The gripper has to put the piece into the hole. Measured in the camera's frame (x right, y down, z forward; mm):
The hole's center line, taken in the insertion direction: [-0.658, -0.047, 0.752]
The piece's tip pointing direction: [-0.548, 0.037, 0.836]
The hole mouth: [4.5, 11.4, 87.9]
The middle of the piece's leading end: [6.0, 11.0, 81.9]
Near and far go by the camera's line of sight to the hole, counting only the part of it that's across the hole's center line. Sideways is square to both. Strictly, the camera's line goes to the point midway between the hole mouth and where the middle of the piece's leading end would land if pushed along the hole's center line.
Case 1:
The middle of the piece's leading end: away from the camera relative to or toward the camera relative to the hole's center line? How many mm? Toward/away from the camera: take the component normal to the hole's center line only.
toward, 2.9 mm
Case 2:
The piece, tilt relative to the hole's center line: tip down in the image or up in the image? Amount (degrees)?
down, 3°
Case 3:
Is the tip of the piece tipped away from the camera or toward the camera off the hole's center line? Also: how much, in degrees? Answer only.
away, 9°
